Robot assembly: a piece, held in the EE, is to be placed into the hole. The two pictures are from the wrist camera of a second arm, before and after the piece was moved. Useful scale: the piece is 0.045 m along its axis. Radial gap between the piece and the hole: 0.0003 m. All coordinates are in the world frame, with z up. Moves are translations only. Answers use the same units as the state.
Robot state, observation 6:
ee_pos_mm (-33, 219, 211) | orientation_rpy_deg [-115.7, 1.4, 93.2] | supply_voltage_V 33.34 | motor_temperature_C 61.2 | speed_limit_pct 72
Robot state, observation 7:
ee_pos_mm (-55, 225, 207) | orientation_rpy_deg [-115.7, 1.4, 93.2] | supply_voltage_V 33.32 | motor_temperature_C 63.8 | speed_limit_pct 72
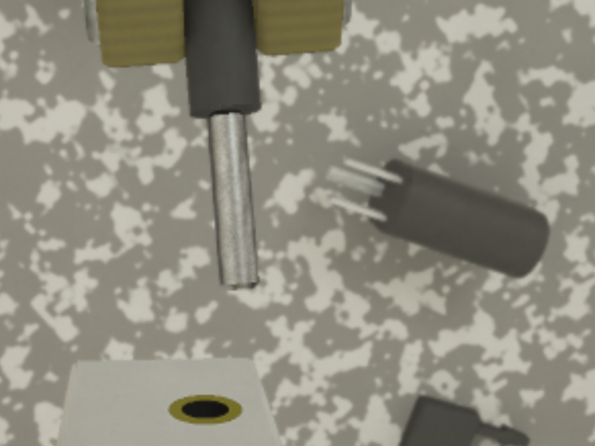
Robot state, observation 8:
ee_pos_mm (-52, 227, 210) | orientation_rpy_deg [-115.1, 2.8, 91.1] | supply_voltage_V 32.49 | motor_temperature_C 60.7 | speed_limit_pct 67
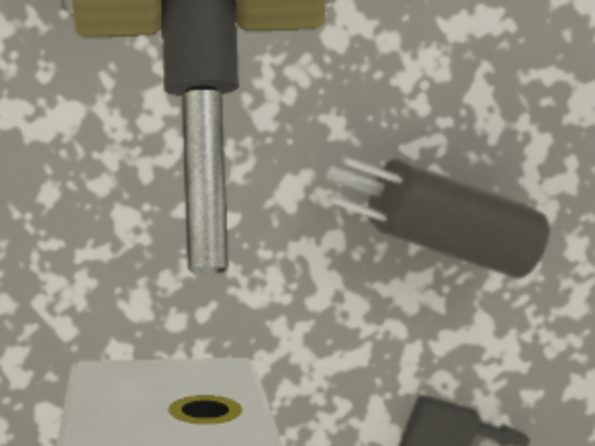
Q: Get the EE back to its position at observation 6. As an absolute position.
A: (-33, 219, 211)
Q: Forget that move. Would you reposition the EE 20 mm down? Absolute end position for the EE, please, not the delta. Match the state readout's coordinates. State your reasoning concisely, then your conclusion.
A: Now at (-52, 227, 210)
Move by (0, 0, -20)
x: -52 + 0 = -52
y: 227 + 0 = 227
z: 210 - 20 = 190
Final answer: (-52, 227, 190)
